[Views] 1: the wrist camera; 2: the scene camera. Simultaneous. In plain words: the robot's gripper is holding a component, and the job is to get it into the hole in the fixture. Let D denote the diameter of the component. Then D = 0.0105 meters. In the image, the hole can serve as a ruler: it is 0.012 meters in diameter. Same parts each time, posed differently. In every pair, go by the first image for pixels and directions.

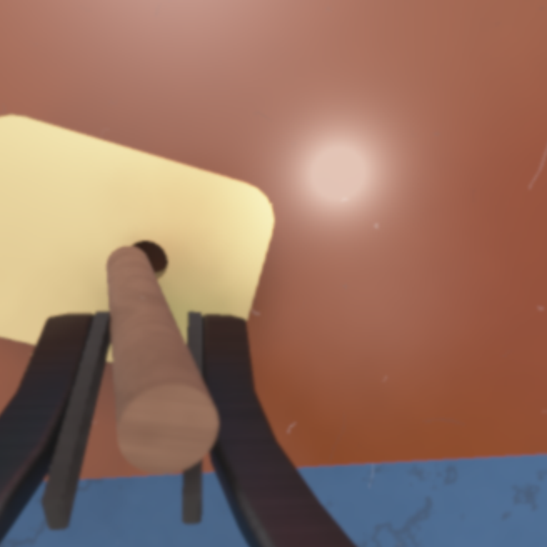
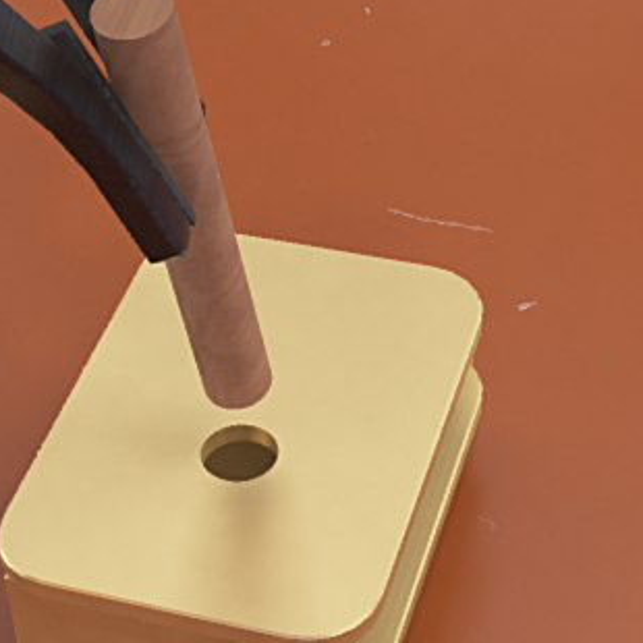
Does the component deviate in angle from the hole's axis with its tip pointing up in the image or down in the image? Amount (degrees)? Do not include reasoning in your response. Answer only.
5° up

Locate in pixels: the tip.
(127, 266)

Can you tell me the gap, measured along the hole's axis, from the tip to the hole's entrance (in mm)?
12.0

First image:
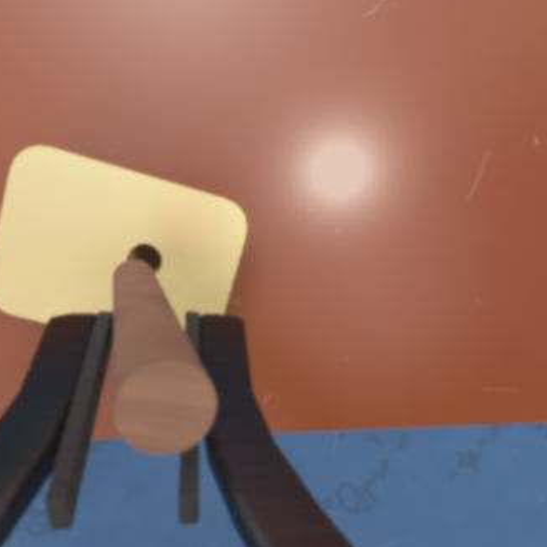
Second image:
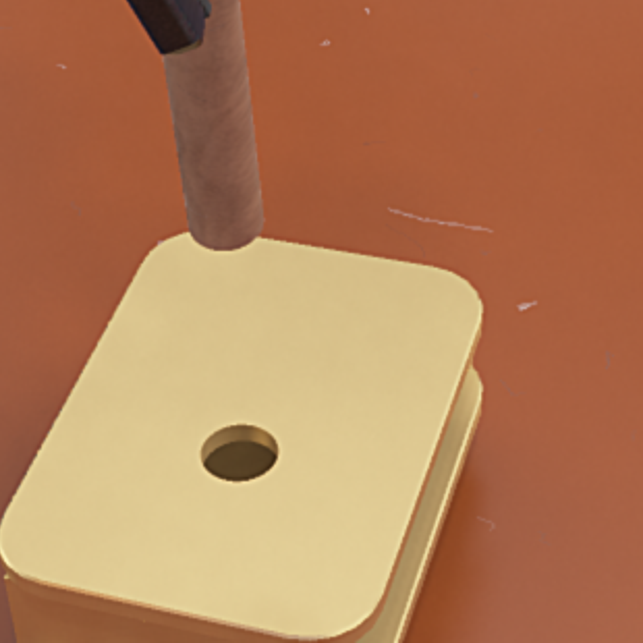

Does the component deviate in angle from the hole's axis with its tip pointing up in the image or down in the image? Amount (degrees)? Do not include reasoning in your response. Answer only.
0°

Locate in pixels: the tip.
(134, 279)

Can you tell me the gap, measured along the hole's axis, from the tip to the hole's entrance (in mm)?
47.9

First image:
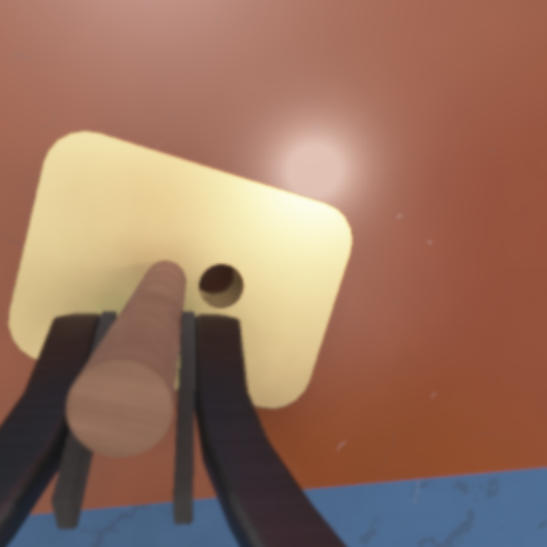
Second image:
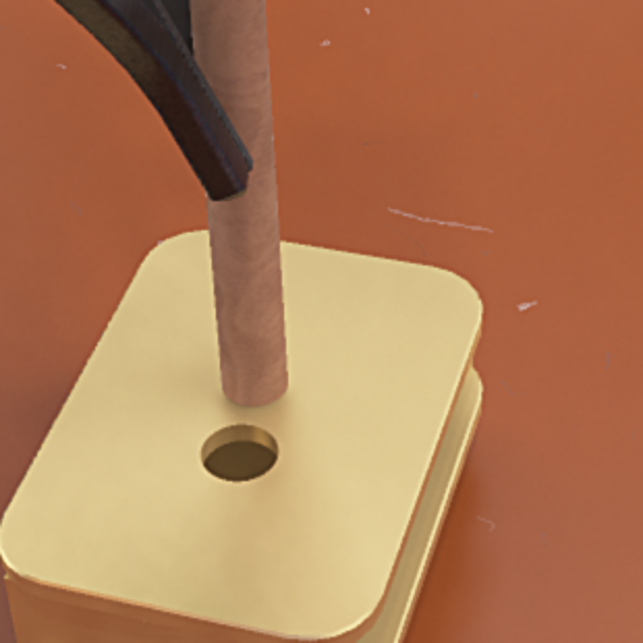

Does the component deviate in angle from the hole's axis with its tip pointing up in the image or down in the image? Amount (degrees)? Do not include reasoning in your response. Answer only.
0°

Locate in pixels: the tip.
(165, 280)

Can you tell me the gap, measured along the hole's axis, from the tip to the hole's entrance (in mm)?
0.5

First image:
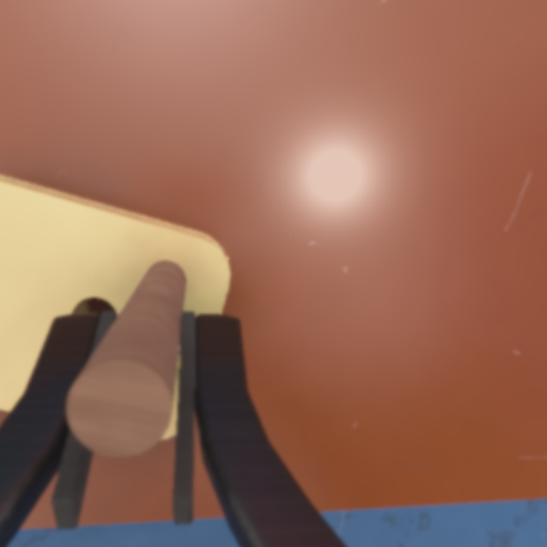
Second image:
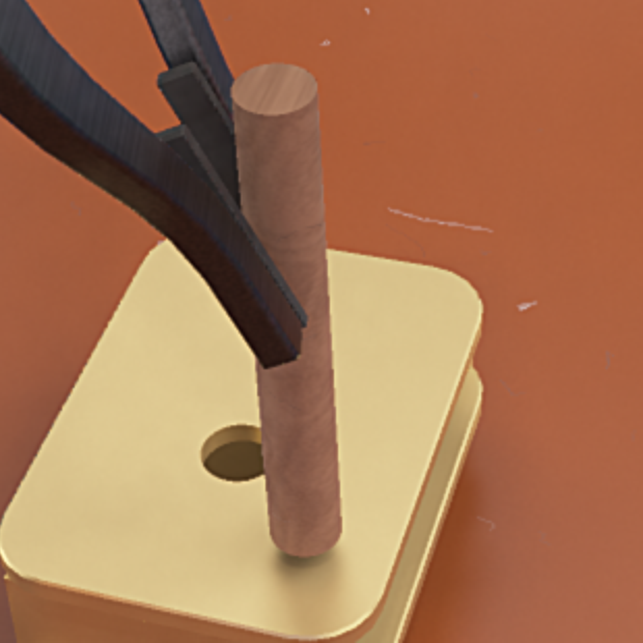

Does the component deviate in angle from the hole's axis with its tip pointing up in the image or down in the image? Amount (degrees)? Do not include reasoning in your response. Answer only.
0°

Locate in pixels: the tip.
(165, 280)

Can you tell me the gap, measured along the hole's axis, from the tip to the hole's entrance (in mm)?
3.7

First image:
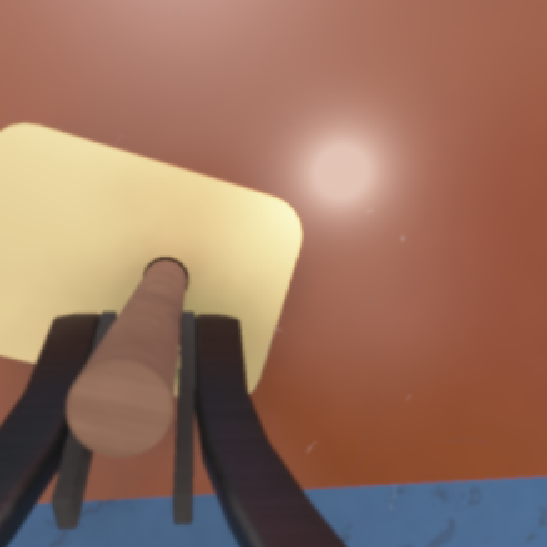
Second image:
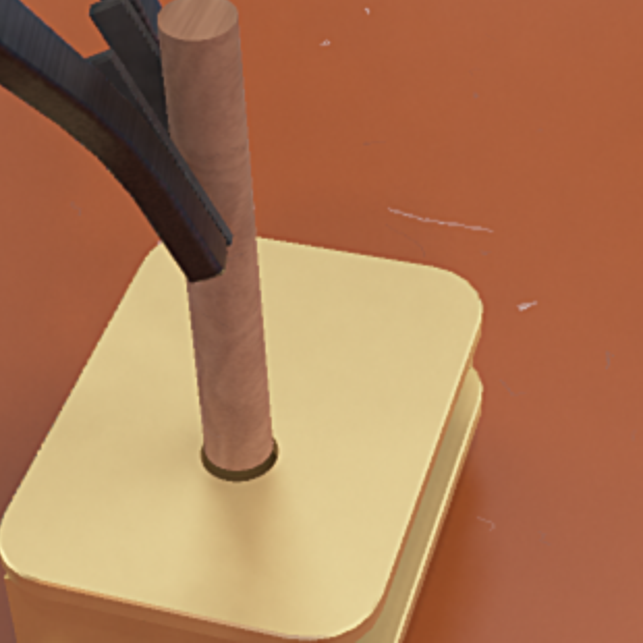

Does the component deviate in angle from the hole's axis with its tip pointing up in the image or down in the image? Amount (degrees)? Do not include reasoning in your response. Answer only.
0°

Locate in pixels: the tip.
(165, 280)

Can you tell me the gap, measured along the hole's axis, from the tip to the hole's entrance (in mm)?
1.6

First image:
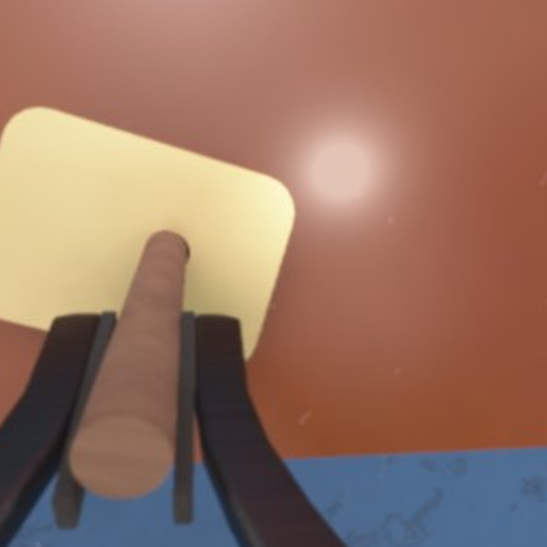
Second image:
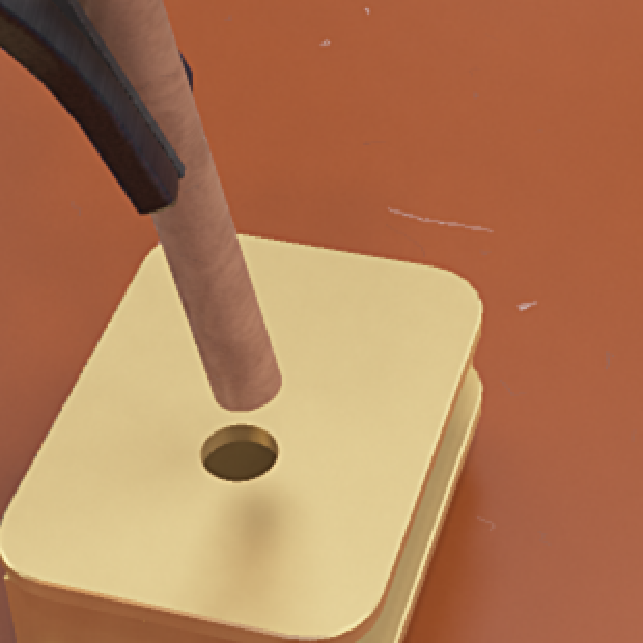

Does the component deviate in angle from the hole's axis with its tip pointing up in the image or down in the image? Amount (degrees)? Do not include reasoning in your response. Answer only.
10° up

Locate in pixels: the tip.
(165, 250)

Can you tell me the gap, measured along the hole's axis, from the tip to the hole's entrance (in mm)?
14.1
